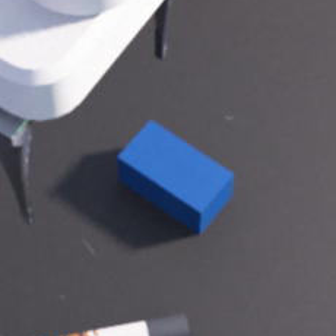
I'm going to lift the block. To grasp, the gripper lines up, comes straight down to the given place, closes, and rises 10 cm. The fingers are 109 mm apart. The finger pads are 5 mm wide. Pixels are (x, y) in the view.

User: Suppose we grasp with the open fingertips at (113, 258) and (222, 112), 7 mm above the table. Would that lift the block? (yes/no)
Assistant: yes
